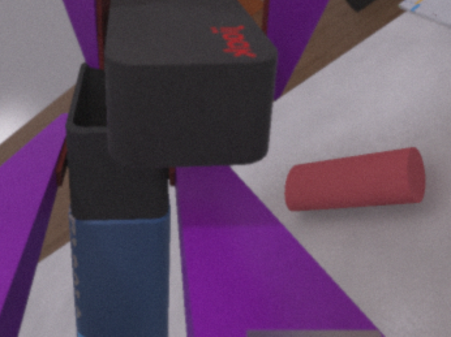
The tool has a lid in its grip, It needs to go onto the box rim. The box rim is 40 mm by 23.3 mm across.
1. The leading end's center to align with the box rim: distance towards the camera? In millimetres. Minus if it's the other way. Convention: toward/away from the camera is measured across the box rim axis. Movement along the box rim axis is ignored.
-21.9
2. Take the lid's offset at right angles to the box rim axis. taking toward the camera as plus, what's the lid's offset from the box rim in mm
+21.9 mm
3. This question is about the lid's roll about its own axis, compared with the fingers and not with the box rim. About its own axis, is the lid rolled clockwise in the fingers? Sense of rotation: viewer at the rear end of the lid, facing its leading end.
No
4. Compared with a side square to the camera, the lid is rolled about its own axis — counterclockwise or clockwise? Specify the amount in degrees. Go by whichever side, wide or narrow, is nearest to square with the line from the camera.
Counterclockwise, 6°
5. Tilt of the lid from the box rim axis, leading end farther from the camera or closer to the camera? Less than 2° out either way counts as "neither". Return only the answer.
neither
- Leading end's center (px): [178, 101]
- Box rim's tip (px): [119, 90]
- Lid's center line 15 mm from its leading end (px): [179, 33]
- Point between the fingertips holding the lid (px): [178, 79]
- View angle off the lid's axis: 61°
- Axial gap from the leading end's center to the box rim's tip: 8.5 mm
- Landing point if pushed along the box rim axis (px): [177, 137]
